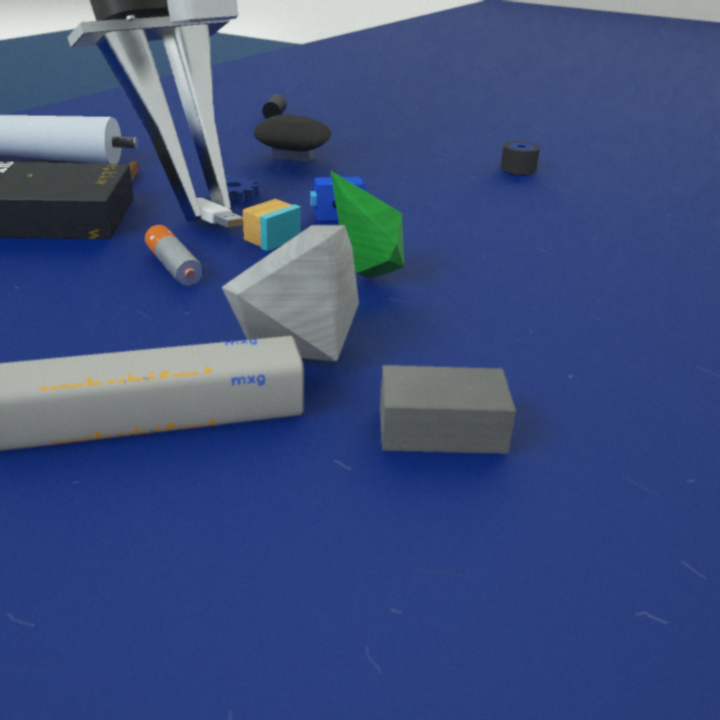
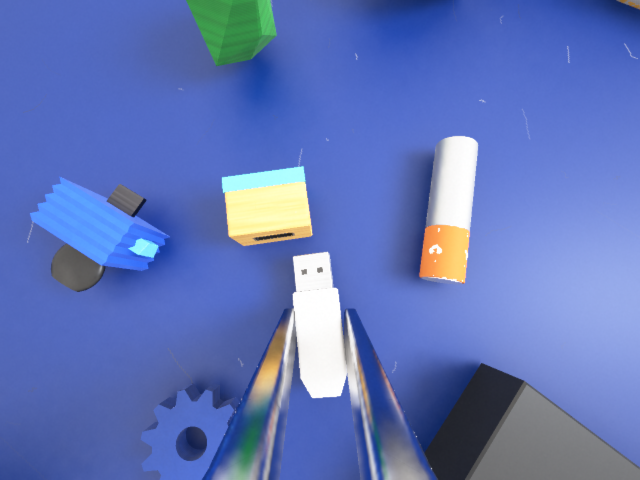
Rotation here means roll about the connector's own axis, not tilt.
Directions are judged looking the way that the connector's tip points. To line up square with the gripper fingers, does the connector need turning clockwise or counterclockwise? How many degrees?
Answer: 9° clockwise

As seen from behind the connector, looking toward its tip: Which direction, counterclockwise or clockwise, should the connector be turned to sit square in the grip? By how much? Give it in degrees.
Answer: 9° clockwise

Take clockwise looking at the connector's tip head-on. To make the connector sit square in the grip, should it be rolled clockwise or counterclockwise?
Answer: Counterclockwise
